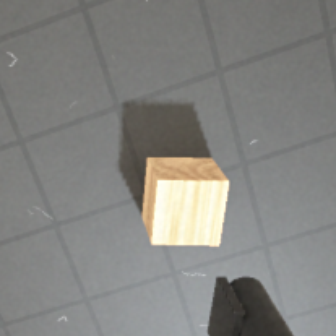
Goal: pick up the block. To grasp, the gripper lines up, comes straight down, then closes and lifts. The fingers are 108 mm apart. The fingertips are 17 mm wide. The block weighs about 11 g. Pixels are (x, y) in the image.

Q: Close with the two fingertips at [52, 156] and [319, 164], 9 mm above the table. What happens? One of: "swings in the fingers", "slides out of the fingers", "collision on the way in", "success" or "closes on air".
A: success
